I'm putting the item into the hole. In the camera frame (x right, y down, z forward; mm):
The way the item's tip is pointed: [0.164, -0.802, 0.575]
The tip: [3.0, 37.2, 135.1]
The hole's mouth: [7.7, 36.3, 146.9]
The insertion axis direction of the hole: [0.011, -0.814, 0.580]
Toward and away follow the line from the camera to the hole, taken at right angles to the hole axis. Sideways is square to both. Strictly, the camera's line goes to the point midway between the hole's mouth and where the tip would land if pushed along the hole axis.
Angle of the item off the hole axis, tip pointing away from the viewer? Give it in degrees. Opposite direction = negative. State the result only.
0

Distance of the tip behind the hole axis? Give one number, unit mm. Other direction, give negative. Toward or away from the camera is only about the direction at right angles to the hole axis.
-9

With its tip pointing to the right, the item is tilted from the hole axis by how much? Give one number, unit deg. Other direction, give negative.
+9

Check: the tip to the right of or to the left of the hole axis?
Left
